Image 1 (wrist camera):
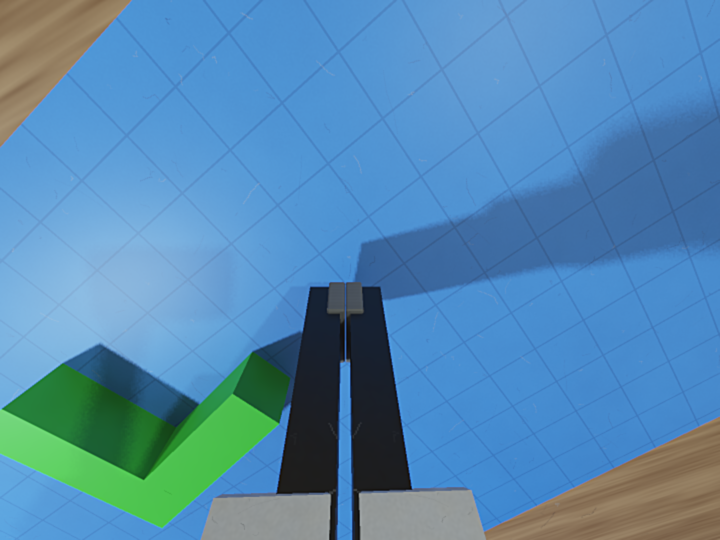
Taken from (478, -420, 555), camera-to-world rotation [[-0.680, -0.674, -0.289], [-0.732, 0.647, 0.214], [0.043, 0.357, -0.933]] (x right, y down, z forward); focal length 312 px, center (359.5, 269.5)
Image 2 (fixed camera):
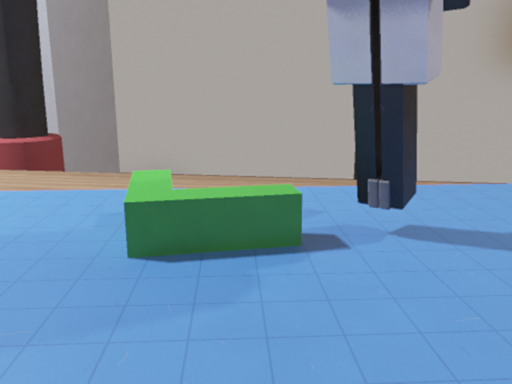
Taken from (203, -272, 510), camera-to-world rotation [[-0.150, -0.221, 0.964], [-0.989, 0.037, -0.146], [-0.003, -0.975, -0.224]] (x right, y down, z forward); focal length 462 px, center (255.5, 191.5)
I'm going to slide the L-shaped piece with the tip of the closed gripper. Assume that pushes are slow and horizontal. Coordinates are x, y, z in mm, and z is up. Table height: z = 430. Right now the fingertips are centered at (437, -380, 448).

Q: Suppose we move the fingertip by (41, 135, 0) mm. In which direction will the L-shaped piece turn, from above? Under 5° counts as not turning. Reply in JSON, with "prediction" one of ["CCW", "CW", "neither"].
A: {"prediction": "CCW"}
